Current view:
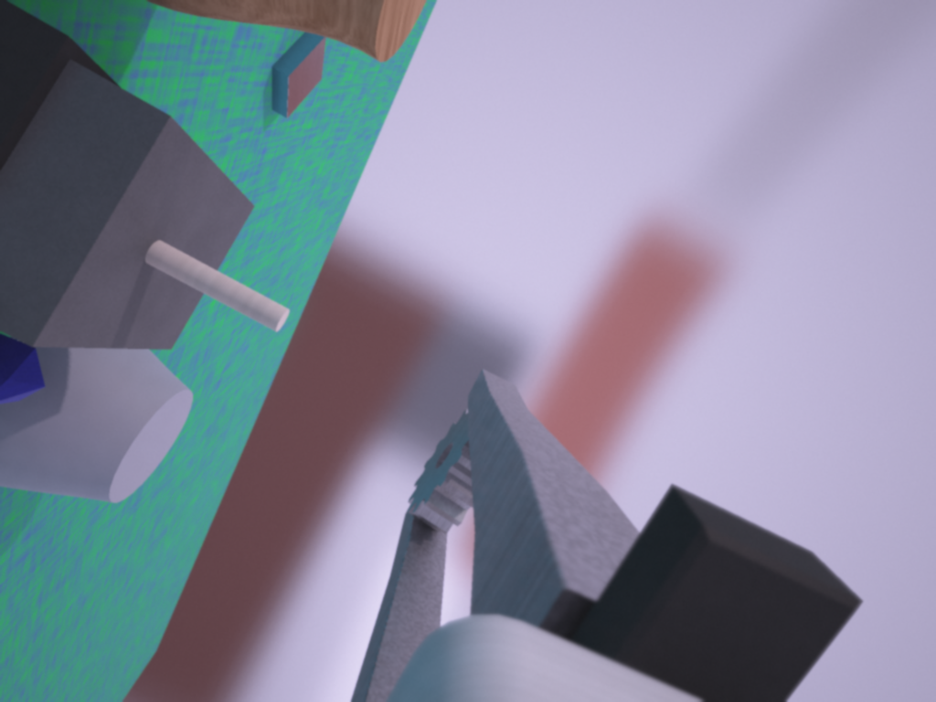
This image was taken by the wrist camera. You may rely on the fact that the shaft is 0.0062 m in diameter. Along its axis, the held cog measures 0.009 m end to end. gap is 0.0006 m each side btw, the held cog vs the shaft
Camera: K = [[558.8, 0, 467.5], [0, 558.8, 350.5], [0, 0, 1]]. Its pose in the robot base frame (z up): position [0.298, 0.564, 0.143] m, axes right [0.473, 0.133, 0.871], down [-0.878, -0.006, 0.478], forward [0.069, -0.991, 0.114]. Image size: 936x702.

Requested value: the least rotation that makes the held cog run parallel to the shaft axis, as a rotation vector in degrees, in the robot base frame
[-2, 6, 0]

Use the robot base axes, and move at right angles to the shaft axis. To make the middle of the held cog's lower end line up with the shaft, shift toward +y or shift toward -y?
-y

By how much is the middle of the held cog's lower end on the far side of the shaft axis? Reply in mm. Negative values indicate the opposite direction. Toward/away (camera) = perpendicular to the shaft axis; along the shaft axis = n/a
-2.6

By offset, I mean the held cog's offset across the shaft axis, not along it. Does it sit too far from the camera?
No.

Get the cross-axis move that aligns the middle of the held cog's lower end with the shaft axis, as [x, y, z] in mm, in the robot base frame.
[10.5, -3.4, 0.0]

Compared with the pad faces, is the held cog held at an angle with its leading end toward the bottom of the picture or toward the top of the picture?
up

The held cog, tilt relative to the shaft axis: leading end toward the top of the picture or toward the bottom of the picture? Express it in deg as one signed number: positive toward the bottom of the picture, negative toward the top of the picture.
-6

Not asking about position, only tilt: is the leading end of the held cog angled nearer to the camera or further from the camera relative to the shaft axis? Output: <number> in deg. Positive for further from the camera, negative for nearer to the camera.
-2

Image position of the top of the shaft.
(282, 320)

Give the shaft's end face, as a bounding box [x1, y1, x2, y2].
[275, 309, 289, 331]

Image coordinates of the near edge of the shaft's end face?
(280, 318)

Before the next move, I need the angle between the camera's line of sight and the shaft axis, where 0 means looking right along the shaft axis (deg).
79°

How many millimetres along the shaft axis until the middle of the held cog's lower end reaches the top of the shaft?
50.4 mm

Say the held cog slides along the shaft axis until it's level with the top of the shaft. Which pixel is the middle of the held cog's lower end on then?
(257, 358)
